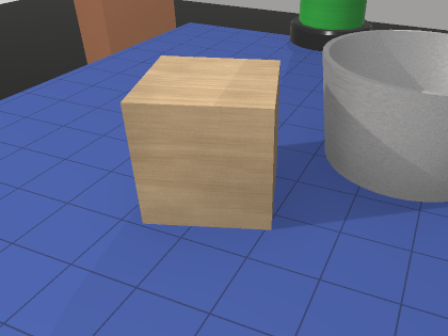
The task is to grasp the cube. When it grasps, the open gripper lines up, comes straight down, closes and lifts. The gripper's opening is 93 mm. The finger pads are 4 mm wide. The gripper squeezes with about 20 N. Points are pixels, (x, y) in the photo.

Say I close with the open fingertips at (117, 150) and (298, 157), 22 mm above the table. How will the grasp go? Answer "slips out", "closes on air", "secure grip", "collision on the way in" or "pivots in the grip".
secure grip
